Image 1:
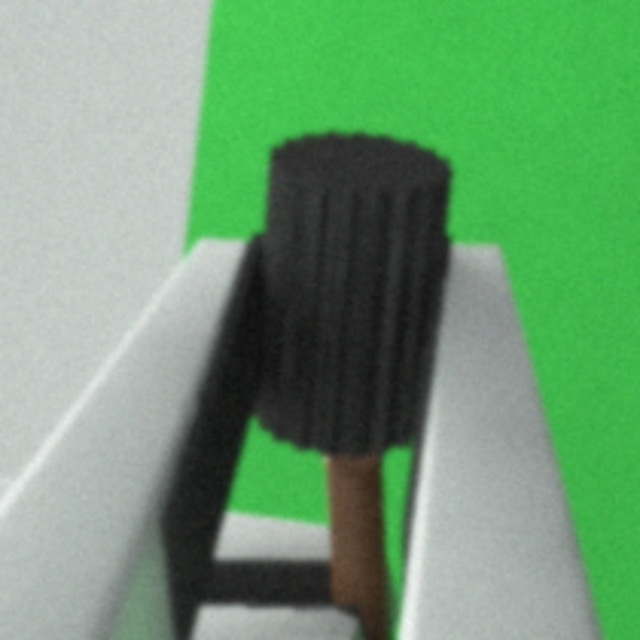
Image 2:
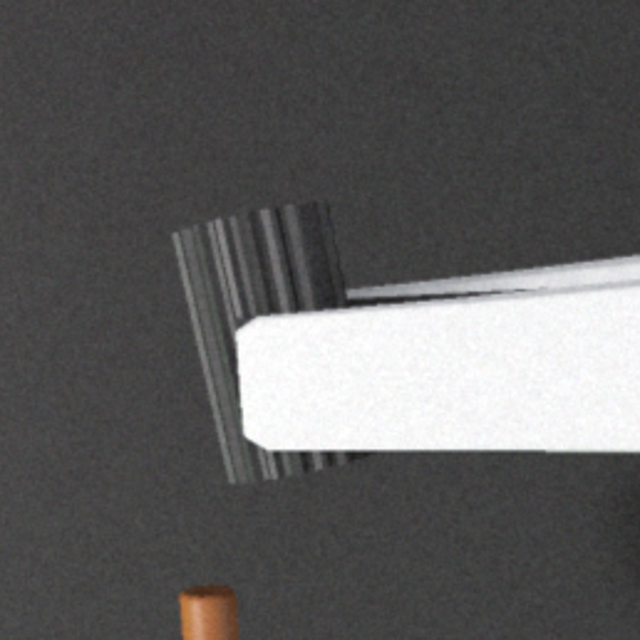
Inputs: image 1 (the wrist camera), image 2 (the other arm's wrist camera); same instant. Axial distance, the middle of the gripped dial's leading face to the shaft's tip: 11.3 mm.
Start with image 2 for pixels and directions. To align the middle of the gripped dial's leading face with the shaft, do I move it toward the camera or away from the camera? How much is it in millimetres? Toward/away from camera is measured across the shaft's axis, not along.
0.9 mm toward

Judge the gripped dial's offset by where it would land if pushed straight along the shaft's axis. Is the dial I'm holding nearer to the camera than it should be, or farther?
It's farther than it should be.

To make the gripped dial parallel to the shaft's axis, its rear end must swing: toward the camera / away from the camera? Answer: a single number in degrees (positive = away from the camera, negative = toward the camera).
-5

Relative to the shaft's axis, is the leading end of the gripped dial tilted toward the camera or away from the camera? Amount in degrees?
5° toward

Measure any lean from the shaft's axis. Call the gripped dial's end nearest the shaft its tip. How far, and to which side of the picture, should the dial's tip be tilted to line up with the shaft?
10° to the left

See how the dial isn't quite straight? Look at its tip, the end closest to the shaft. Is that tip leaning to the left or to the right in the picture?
Right

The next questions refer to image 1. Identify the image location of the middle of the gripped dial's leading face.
[340, 416]

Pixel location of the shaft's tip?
[354, 456]

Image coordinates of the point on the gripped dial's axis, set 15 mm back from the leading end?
[354, 248]

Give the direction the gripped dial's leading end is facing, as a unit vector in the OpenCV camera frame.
[-0.12, 0.92, 0.37]

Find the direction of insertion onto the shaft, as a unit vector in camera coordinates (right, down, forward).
[-0.01, 0.85, 0.52]

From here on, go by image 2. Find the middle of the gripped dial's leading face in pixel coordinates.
[303, 466]

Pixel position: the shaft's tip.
[207, 591]

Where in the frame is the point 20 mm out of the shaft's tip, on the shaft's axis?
[192, 377]

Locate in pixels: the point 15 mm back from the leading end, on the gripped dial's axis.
[268, 303]

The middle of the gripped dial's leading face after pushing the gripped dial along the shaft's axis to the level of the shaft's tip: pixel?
[308, 583]

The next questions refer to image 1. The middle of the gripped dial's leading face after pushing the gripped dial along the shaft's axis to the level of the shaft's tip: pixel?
[346, 524]
